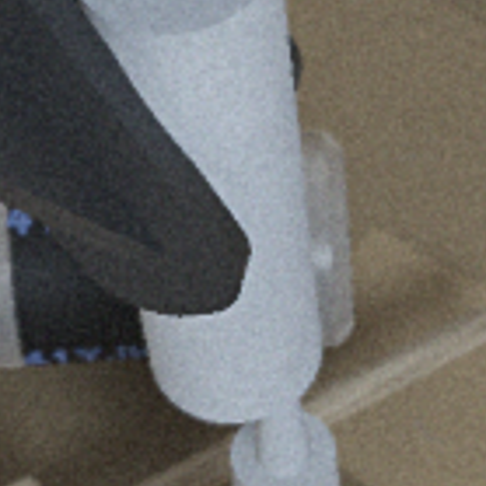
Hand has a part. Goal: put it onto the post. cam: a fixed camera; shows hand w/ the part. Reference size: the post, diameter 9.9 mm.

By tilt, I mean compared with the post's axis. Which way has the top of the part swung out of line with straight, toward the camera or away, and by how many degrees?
Toward the camera, 1.9°
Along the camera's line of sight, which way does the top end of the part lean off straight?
Toward the camera
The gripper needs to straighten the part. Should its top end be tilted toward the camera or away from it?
away
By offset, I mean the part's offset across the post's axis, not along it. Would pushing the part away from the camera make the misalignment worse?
Yes
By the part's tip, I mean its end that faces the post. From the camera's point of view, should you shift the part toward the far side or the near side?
The near side
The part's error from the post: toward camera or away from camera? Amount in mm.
Away from camera, 1.1 mm.
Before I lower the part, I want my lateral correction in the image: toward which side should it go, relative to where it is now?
The right.
